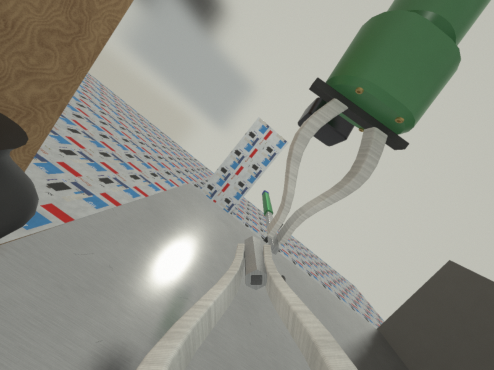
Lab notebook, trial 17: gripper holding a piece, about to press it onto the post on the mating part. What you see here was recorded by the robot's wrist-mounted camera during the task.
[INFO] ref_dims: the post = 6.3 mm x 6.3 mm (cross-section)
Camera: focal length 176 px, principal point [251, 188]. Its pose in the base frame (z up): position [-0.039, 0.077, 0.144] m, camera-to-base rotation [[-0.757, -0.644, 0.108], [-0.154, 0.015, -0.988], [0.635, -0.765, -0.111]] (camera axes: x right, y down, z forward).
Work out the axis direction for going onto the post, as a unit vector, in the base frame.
[0.23, -0.97, 0.09]

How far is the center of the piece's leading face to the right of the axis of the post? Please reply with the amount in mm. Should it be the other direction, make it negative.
-16.9

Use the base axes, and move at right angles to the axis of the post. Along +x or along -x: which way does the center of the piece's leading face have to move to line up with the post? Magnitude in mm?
16.7 mm -x

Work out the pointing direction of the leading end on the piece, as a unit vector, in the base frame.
[0.31, -0.95, 0.05]

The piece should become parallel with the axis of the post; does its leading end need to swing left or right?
Right

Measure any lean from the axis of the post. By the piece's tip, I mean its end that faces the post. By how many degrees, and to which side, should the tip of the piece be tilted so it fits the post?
5° to the right

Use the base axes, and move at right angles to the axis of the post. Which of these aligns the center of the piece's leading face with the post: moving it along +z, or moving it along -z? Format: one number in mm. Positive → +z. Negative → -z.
+6.6

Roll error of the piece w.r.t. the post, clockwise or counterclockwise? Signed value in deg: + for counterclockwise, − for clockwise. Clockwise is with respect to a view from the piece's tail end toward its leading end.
+27

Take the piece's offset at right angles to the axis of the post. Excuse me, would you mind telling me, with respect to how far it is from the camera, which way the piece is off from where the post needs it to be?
Too near the camera

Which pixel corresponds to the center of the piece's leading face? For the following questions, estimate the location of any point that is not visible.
[252, 243]

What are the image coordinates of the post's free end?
[274, 250]

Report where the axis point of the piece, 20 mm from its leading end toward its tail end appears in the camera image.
[254, 260]

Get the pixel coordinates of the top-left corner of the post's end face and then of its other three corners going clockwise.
[272, 245], [279, 248], [275, 254], [268, 251]

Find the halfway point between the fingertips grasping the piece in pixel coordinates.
[253, 251]

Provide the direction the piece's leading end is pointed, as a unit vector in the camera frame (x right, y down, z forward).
[-0.06, -0.25, 0.97]

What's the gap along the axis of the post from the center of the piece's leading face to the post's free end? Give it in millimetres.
0.8 mm

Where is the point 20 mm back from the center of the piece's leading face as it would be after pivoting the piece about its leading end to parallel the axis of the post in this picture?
[251, 259]
